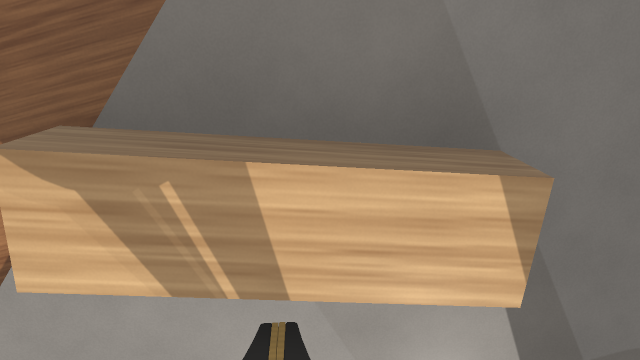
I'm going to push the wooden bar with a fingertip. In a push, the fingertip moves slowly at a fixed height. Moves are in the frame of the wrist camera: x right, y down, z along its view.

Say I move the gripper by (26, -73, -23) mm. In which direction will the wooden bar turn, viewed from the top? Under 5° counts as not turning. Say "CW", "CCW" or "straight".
CCW

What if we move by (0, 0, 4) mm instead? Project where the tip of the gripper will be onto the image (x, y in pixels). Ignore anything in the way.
(280, 322)

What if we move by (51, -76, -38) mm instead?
(453, 95)
